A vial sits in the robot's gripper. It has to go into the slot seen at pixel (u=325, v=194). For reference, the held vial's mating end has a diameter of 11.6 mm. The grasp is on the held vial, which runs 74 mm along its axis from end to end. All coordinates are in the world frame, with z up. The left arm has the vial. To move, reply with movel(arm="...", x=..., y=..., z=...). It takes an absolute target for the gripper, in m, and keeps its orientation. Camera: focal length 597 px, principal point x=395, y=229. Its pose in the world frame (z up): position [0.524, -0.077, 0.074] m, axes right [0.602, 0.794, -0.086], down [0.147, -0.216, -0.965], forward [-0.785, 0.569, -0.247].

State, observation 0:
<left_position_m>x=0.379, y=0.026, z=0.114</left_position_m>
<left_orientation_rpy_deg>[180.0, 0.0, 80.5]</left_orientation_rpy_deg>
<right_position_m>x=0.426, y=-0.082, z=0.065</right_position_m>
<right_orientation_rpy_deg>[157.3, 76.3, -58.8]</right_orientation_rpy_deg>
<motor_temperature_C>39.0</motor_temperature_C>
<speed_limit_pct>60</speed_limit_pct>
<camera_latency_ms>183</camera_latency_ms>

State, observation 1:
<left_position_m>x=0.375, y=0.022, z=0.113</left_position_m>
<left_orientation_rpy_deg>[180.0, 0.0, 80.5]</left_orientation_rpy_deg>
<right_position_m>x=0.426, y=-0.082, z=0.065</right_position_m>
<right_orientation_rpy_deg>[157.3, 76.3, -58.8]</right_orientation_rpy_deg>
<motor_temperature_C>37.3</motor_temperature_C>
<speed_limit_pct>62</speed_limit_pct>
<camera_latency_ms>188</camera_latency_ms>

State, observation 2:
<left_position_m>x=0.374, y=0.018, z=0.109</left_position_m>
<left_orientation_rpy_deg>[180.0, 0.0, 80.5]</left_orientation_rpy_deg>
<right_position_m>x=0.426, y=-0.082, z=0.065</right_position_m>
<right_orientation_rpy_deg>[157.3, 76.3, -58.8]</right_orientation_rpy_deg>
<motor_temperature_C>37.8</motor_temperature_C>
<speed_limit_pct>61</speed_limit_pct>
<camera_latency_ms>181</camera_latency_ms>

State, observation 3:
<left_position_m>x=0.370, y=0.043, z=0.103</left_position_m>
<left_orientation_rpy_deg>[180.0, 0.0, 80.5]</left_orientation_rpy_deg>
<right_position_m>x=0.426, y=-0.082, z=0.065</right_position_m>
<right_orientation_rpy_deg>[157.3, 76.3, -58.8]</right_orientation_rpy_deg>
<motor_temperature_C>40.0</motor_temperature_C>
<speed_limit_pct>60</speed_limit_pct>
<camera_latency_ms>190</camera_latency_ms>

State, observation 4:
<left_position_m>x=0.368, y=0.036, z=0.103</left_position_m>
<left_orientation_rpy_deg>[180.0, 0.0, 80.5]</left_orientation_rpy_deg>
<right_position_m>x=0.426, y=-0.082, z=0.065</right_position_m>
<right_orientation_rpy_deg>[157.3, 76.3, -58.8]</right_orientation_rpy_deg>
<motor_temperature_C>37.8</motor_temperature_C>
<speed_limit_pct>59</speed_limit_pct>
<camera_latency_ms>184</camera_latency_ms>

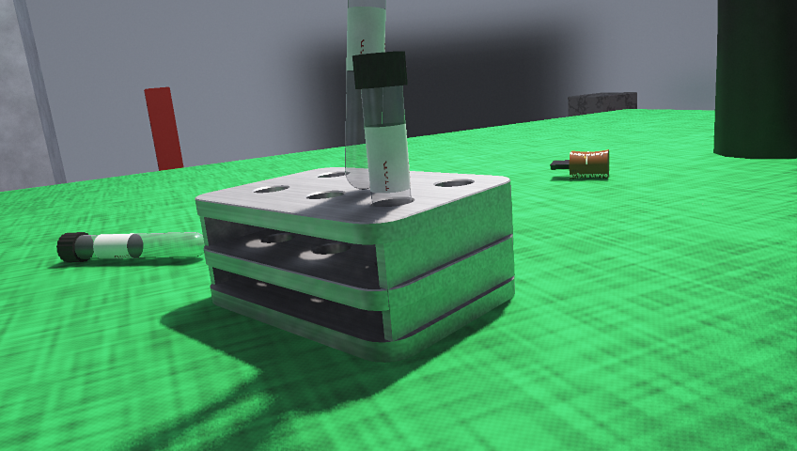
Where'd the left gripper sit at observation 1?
x=0.375, y=0.022, z=0.113
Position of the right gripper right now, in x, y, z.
x=0.426, y=-0.082, z=0.065
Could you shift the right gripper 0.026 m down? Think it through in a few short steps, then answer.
Now at x=0.426, y=-0.082, z=0.065
Move by x=0.000, y=0.000, z=-0.026
x: 0.426 + 0.000 = 0.426
y: -0.082 + 0.000 = -0.082
z: 0.065 - 0.026 = 0.039
Answer: movel(arm="right", x=0.426, y=-0.082, z=0.039)
